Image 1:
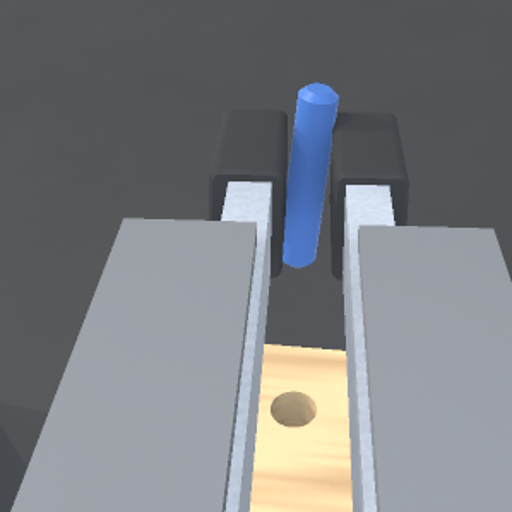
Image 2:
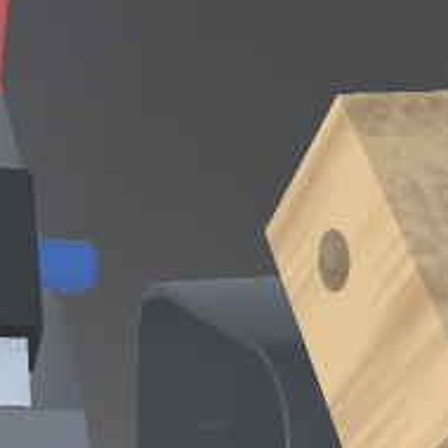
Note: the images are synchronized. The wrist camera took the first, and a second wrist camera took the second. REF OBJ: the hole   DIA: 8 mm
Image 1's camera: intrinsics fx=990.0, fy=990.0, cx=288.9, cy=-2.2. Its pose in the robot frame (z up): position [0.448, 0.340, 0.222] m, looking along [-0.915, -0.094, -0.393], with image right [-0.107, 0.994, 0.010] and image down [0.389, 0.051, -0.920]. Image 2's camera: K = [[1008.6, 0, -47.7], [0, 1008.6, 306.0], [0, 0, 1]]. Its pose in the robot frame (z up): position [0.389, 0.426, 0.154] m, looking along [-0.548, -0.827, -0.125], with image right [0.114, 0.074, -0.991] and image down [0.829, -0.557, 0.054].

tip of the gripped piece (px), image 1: (295, 260)
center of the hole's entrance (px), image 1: (293, 409)
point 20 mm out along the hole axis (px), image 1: (295, 316)
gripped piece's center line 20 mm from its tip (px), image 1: (311, 149)
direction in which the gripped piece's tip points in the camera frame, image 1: [-0.11, 0.93, 0.34]
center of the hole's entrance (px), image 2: (333, 260)
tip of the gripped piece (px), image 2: (93, 267)
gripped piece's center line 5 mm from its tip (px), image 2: (53, 265)
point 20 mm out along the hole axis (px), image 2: (178, 268)
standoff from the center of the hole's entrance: 30 mm
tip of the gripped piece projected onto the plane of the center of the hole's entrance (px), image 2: (331, 255)
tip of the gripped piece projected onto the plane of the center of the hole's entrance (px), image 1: (293, 405)
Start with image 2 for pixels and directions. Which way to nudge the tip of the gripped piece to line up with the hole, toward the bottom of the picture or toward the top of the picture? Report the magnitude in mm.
1 mm down
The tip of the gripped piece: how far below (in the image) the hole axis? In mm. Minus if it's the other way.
-1
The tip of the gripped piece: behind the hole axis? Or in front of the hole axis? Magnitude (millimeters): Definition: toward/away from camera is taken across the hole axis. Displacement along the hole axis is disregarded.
1 mm behind
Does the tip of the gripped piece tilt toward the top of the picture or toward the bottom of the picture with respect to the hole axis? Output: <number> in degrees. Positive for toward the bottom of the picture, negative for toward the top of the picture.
6
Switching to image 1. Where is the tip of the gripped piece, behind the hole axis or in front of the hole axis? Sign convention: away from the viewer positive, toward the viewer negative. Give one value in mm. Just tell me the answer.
1
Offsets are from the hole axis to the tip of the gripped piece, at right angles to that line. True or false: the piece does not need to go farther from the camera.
True
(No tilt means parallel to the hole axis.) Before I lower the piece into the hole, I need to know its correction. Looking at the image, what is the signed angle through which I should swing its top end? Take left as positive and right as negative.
6°
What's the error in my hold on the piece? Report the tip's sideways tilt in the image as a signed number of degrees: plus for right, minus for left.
-6°
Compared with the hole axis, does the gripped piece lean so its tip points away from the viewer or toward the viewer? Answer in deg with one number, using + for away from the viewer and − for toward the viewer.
-3
